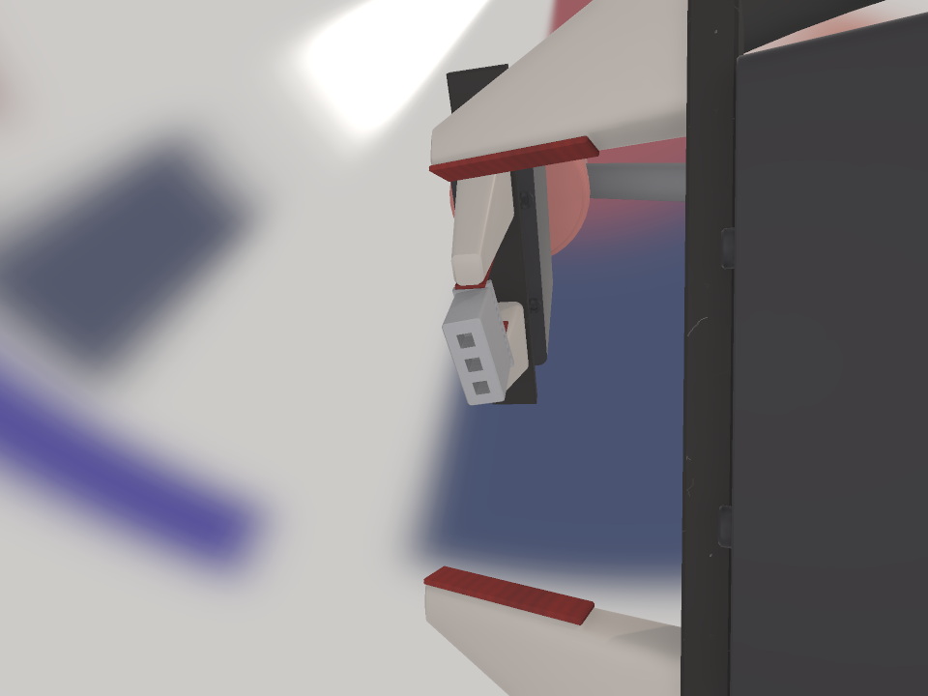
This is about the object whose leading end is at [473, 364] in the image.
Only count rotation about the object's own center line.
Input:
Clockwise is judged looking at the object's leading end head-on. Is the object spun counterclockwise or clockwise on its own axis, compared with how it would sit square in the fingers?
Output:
counterclockwise
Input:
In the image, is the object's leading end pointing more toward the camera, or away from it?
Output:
toward
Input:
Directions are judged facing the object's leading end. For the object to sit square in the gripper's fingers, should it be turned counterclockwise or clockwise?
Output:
clockwise
